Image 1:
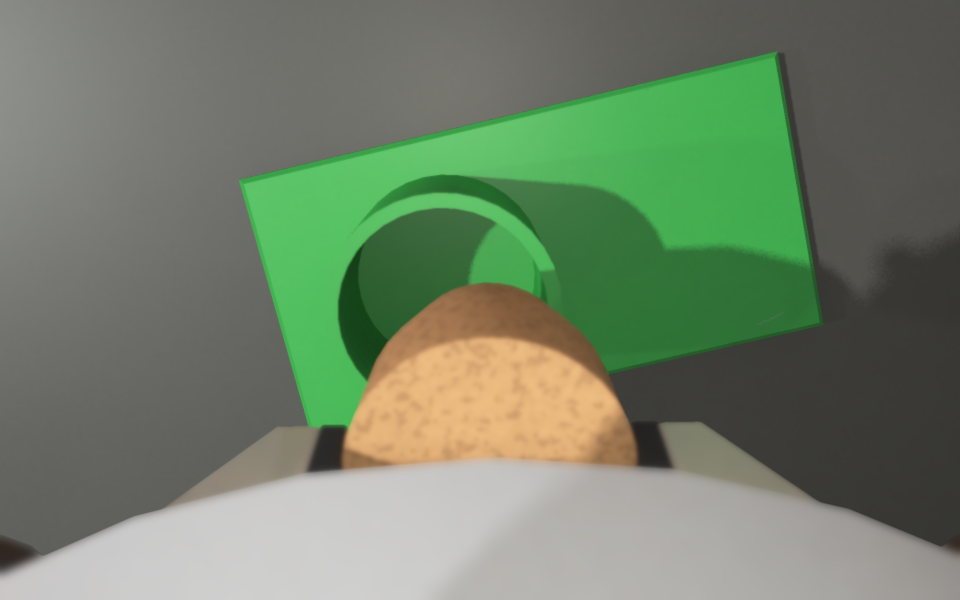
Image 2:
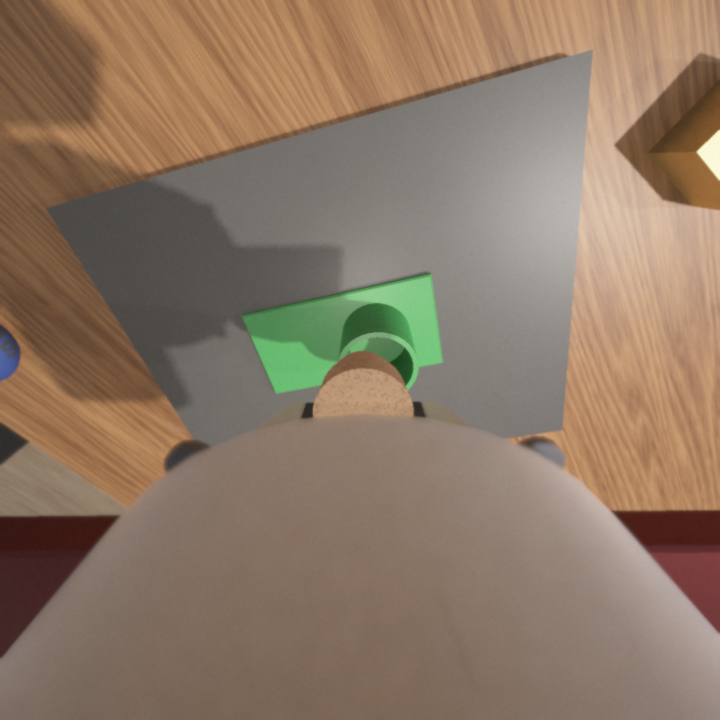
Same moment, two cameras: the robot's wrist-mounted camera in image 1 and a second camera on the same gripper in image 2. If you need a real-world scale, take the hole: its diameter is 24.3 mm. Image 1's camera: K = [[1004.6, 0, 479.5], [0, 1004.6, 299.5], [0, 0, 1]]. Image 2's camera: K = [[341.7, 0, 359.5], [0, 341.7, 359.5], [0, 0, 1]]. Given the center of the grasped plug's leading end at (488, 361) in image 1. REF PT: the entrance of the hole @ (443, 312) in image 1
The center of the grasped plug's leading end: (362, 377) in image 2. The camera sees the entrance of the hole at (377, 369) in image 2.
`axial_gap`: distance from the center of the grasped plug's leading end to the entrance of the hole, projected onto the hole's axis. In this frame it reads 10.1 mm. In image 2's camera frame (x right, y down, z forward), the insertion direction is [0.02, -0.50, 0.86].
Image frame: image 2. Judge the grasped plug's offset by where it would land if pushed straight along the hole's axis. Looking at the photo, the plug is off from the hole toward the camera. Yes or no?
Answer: Yes
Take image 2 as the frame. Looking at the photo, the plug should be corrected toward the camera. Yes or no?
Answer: No
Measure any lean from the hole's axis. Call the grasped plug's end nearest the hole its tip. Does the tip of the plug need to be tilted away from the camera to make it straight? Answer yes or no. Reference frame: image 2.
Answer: no
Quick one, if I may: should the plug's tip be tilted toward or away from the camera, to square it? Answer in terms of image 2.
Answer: Toward
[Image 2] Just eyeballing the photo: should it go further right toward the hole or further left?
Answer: It should go further right.
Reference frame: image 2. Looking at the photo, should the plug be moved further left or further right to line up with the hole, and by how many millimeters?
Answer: Further right, 4.9 mm
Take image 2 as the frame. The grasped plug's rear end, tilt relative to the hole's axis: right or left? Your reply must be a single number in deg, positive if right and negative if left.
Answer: 1
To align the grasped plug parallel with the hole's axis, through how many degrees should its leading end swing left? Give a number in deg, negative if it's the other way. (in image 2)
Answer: -1
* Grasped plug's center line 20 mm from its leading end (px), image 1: (489, 455)
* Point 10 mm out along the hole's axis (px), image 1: (441, 332)
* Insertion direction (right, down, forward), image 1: [-0.02, -0.20, 0.98]
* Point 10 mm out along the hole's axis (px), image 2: (378, 385)
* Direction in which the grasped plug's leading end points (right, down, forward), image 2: [0.00, -0.36, 0.93]
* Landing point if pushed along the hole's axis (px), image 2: (363, 361)
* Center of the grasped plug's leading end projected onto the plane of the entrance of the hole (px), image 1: (486, 338)
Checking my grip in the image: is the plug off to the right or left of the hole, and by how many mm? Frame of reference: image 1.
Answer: Right, 5.0 mm
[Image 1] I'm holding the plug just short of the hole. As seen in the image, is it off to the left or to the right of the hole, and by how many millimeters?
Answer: To the right, 5.0 mm
